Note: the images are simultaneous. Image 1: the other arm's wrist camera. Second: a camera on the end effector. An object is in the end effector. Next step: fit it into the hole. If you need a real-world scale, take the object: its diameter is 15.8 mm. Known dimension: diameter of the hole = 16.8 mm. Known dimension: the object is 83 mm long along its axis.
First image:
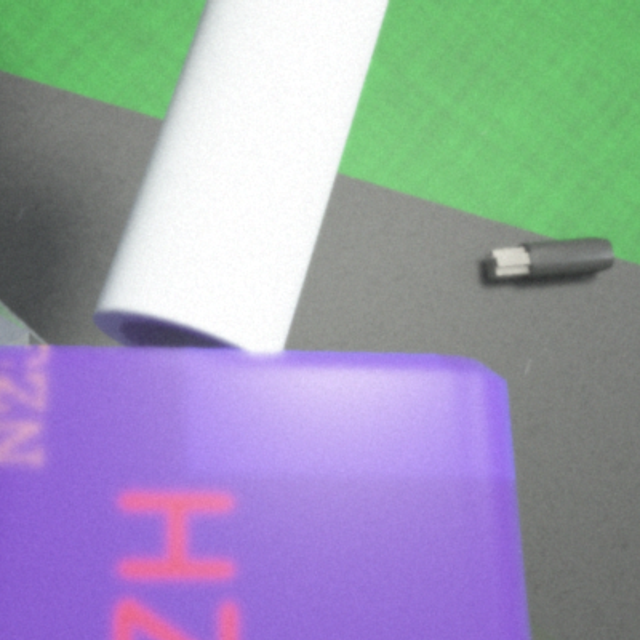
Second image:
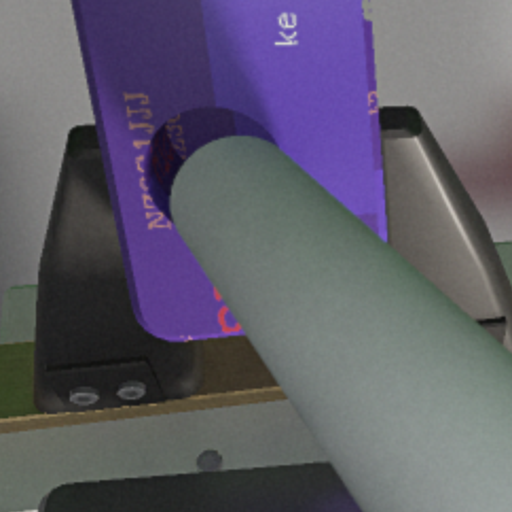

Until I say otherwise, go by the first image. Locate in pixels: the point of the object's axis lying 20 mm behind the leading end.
(251, 140)

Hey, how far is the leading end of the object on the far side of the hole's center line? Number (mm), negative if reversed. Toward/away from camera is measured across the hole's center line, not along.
-1.6

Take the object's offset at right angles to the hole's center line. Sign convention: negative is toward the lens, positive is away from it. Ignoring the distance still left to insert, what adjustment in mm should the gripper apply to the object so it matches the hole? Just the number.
1.6

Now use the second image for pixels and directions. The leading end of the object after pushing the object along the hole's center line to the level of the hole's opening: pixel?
(240, 186)

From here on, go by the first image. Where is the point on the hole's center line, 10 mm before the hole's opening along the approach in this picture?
(149, 301)

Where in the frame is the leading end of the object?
(182, 348)

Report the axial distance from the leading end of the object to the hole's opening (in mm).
5.3

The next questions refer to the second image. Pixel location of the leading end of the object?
(239, 200)

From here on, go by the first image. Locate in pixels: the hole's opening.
(148, 414)

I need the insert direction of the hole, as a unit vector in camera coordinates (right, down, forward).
[-0.01, 0.98, -0.20]

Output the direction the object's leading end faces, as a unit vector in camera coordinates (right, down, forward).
[-0.31, 0.93, -0.18]

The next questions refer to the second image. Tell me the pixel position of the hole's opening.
(216, 174)

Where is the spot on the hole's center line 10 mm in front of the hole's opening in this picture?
(210, 200)

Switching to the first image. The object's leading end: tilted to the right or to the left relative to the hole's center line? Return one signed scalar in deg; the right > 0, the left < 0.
-18

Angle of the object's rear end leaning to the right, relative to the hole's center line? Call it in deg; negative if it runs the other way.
18

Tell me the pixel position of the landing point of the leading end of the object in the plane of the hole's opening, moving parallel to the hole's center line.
(182, 411)

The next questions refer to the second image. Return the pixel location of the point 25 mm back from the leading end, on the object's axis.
(308, 280)
